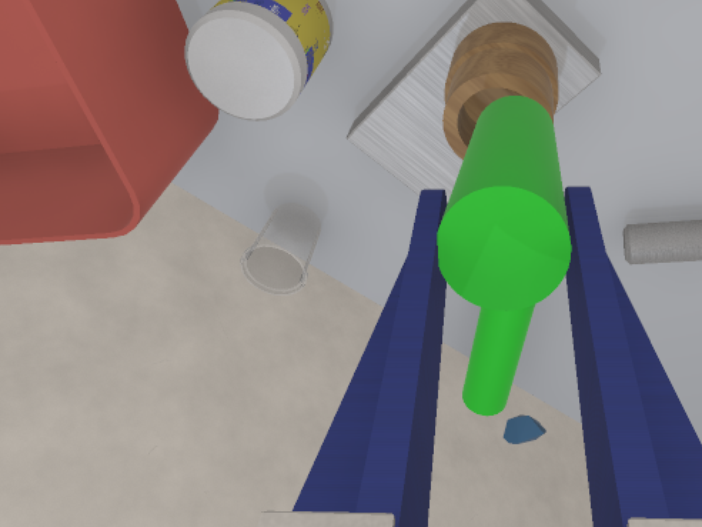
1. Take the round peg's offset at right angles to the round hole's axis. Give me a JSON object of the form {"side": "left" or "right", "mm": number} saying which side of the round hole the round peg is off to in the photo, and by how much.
{"side": "right", "mm": 6.2}
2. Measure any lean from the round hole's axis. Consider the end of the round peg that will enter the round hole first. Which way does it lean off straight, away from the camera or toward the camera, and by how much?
Away from the camera, 17°
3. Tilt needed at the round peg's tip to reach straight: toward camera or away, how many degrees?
Toward, 17°
